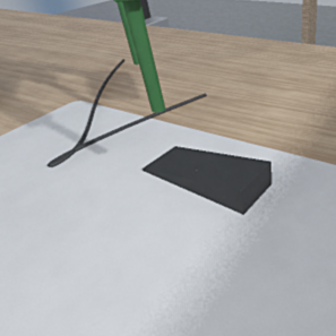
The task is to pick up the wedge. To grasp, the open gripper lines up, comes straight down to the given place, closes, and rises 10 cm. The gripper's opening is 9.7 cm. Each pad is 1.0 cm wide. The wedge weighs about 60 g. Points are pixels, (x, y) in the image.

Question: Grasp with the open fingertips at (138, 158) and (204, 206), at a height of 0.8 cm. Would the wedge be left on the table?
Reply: Yes
